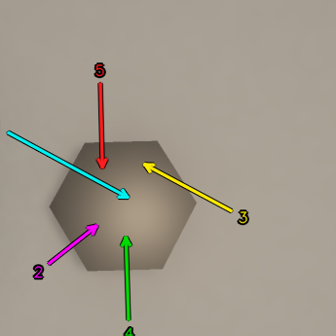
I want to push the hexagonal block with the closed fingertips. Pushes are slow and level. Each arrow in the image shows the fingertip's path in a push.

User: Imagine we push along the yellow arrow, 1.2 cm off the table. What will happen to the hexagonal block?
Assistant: It slides, and turns counterclockwise by about 25° (seen from above).
